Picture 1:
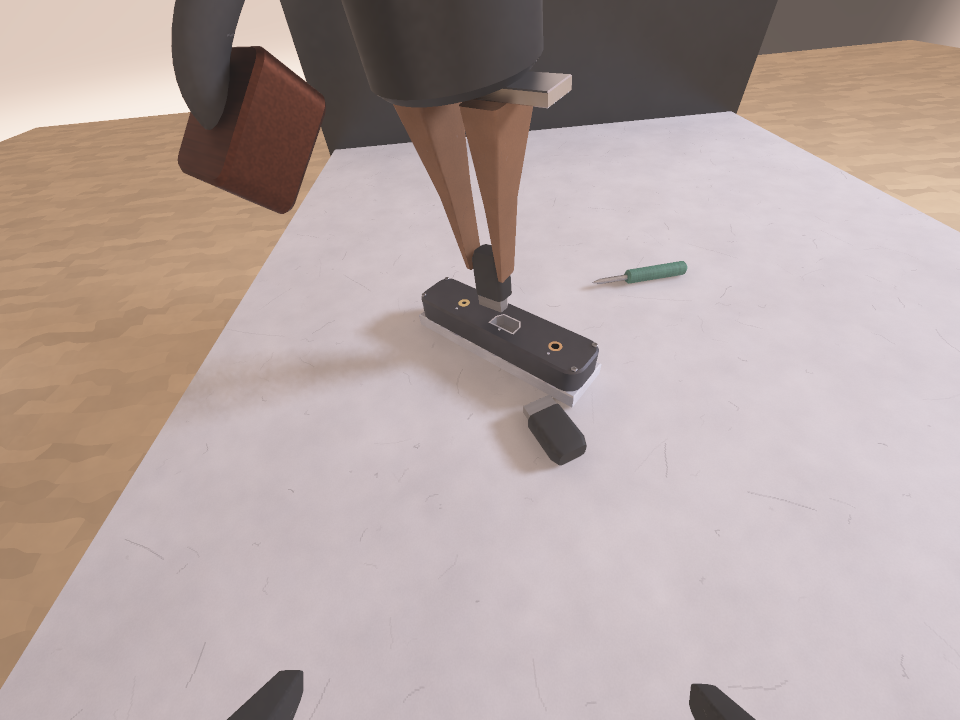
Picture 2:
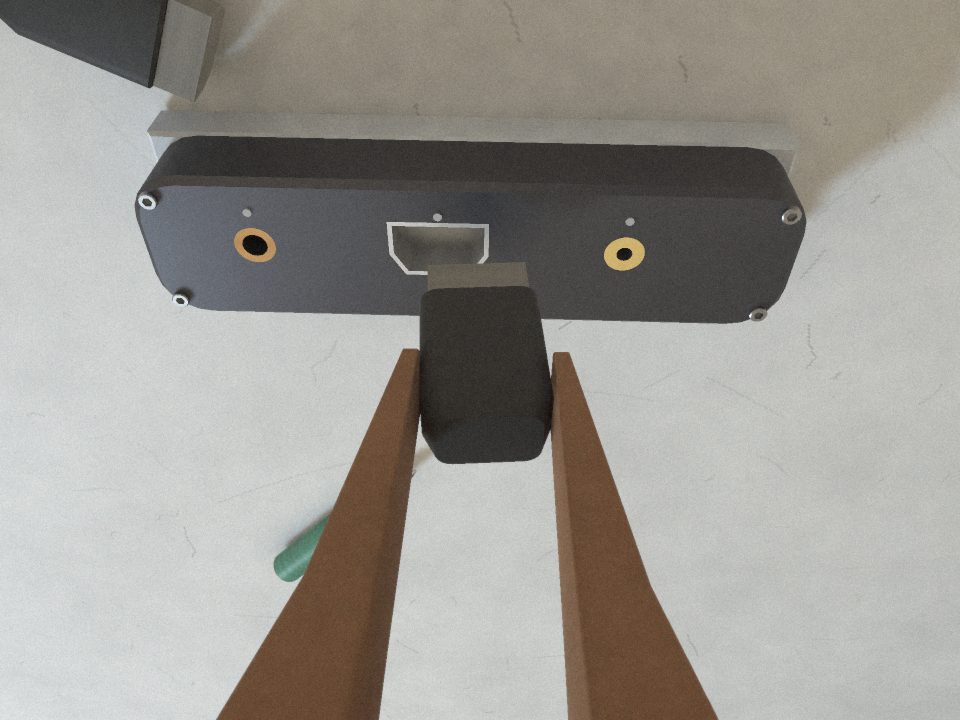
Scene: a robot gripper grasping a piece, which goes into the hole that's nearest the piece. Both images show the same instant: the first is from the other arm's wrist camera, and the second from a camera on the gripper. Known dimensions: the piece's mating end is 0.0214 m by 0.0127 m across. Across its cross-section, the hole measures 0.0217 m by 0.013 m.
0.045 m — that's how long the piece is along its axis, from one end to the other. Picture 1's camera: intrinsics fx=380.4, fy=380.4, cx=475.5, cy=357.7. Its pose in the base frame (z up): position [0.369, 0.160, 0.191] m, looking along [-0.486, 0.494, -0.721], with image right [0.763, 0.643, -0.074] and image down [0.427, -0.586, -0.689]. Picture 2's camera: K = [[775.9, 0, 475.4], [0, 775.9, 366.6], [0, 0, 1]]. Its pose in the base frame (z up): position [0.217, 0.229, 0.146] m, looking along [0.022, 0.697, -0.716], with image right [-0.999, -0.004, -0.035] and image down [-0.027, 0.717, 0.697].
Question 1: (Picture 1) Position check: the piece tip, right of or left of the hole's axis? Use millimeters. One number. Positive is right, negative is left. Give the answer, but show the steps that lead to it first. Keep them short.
Leading end at (495, 304), hole at (506, 323)
Gap along the axis ≈ 14.8 mm
Pushed straight in, it lands at (496, 319)
Its miss has a component of 10.3 px left
Scale that way ≈ 1.27 px/mm
Offset = 10.3 / 1.27 = 8.1 mm
Answer: -8.1

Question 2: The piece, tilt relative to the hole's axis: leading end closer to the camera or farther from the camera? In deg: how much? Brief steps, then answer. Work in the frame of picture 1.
If it were straight, the piece would be seen about 52° from end-on
It's seen about 56° from end-on
Its tail end leans 56 - 52 = 4° farther from the camera, so its leading end points closer to the camera
Answer: 4 deg closer

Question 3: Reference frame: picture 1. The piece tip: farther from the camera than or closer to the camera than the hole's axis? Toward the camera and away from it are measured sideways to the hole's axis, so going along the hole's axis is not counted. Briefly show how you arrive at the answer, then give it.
Picture 1: leading end at (495, 304), hole at (506, 323)
Picture 2: leading end at (476, 285), hole at (438, 249)
Let g be the gap along the axis, d the offset away from picture 1's camera, and s the offset to the right in picture 1
s ≈ -8.1 mm
In picture 1 it looks 14.4 mm out along the axis: 0.75 g + 0.66 d + 0.01 s = 14.4
In picture 2 it looks 9.3 mm across the axis (right is positive): 0.72 d - 0.7 s = 9.3
Solving: g = 14.9 mm, d = 5.0 mm
Answer: farther

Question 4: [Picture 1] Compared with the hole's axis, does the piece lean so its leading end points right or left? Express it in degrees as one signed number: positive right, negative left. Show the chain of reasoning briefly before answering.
Leading end at (495, 304)
30 mm back along its center line: (491, 269)
If it were straight, that would be at (493, 270)
The difference has a component of 2.2 px left
At about 1.41 px/mm, that's 2.2 / 1.41 = 1.6 mm
Its tail end leans asin(1.6 / 30) = 3° that way, so its leading end points right
Answer: 3
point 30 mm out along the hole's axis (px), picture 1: (505, 291)
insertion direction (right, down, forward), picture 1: [0.07, 0.69, 0.72]
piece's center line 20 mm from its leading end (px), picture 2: (481, 347)
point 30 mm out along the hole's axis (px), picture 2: (428, 333)
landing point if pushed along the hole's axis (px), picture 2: (478, 246)
